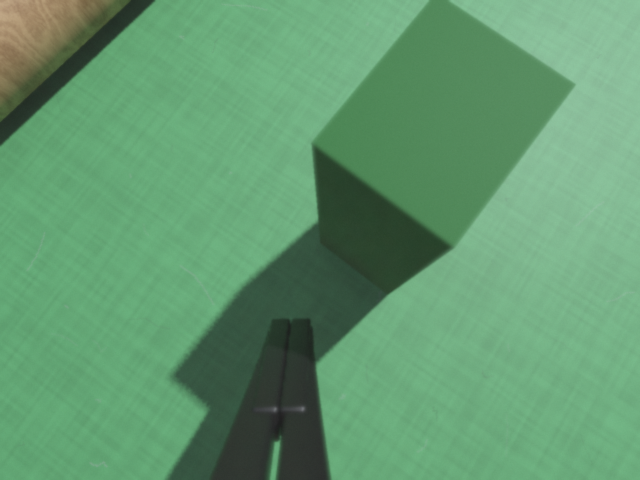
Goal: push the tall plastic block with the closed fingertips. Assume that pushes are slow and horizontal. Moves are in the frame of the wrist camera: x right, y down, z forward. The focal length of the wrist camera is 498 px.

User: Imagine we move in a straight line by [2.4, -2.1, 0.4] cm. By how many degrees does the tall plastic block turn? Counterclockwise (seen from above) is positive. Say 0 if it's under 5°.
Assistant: 11

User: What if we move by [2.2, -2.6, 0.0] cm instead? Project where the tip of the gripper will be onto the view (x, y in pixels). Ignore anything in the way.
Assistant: [373, 235]
